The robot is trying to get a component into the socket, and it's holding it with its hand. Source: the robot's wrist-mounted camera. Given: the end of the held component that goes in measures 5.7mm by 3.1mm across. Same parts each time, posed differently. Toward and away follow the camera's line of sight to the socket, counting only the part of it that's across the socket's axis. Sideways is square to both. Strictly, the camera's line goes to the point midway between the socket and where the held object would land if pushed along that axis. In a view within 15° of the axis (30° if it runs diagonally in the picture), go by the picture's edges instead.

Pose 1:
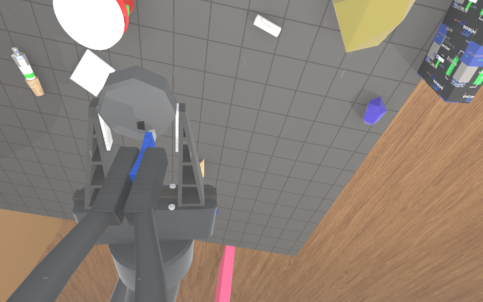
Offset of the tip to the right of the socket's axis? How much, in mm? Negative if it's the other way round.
6.8

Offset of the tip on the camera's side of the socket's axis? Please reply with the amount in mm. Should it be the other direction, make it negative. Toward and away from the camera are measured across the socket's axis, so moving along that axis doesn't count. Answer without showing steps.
-2.1
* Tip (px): (152, 132)
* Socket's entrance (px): (140, 125)

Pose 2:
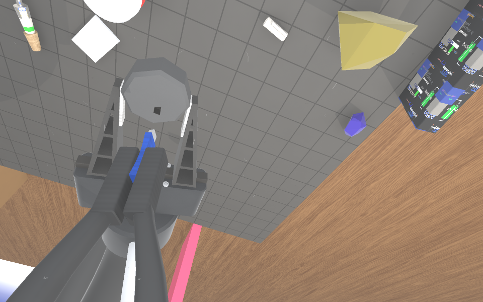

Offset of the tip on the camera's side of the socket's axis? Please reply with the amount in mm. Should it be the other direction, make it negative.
1.3
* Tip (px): (152, 132)
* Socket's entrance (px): (157, 110)

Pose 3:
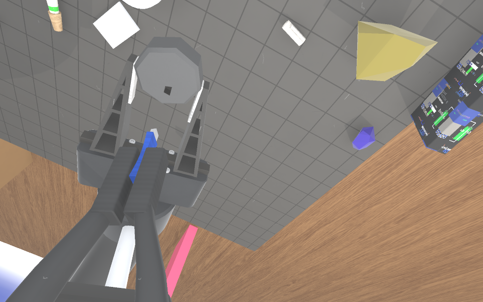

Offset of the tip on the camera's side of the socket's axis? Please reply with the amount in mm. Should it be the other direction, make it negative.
-8.2
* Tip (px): (154, 131)
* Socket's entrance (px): (167, 90)

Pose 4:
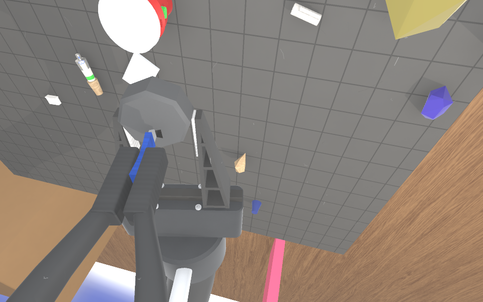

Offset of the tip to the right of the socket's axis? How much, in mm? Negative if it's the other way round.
-3.1

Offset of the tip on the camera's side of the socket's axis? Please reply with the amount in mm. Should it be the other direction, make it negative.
0.9
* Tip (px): (152, 132)
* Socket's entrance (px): (158, 133)

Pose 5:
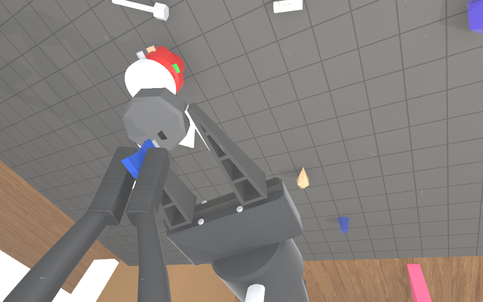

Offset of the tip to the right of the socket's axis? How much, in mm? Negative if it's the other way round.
-1.1

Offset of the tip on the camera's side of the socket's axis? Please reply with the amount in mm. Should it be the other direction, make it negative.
0.6
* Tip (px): (155, 144)
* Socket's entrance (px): (161, 135)

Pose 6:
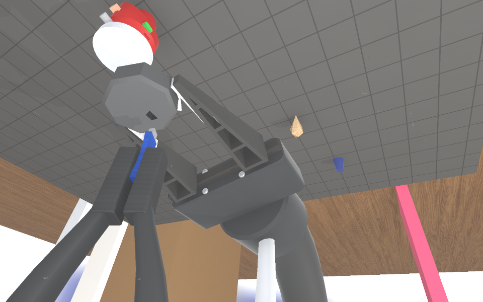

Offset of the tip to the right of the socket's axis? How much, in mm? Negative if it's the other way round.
2.8

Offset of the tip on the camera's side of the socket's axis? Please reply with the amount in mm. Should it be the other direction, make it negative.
-1.8
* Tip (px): (153, 131)
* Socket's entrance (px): (151, 116)

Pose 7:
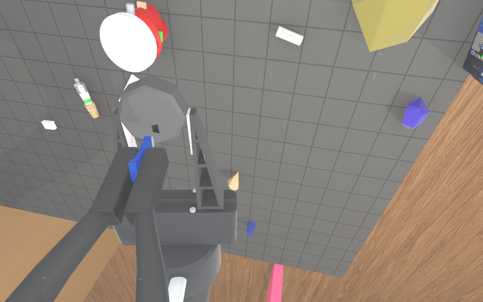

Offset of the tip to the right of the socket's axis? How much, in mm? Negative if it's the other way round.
0.3
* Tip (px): (151, 140)
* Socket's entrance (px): (155, 128)

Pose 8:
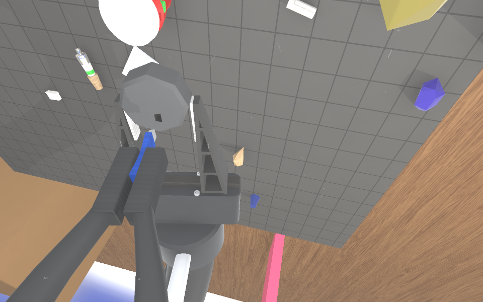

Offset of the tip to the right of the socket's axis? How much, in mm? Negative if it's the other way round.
0.0

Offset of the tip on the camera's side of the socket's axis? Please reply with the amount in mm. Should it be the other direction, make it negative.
0.0
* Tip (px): (152, 132)
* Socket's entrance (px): (158, 117)
